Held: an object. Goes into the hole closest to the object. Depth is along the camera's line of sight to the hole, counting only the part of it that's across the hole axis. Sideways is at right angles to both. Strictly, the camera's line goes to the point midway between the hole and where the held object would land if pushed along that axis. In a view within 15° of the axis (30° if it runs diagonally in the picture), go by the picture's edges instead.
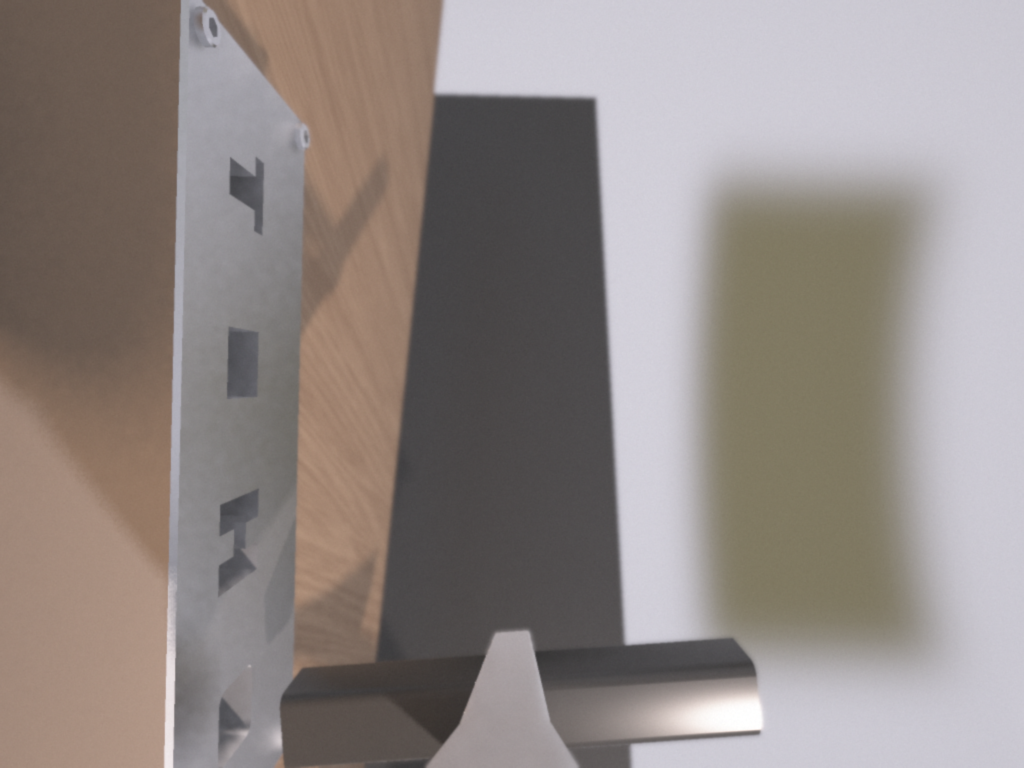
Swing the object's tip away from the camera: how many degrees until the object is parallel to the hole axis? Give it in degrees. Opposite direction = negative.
-3
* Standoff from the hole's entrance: 0.0127 m
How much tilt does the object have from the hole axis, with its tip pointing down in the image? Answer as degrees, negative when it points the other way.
4
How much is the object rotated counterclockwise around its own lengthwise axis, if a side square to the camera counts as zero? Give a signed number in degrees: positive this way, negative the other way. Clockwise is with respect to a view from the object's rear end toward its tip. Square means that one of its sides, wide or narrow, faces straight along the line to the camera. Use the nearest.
28
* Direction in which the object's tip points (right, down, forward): [-1.00, 0.07, 0.00]
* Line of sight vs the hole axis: 69°
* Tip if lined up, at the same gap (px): (295, 715)
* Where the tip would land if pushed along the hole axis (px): (235, 714)
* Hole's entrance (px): (236, 714)
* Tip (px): (295, 715)
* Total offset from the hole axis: 0.0001 m
